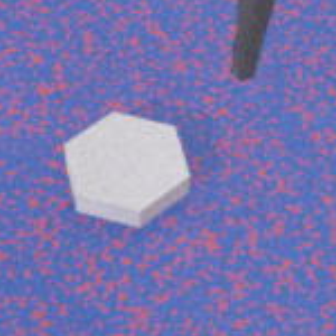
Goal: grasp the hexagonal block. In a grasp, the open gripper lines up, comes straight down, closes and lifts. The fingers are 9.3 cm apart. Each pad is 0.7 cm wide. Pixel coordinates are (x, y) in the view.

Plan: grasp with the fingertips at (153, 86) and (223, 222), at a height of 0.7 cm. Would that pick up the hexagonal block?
No.
